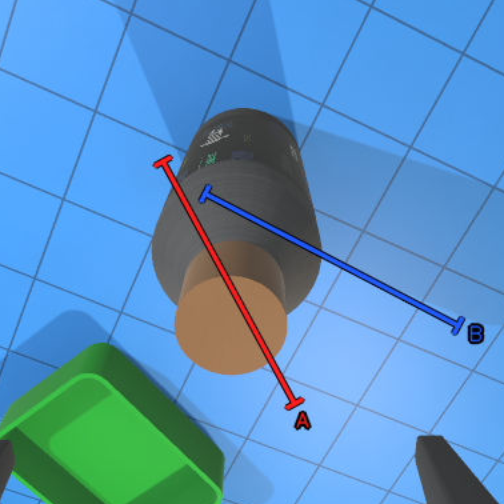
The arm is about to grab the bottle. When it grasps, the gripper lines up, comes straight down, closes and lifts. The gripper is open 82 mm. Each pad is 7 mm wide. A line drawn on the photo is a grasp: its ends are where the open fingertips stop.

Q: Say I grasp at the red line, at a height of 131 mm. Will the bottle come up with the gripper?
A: Yes
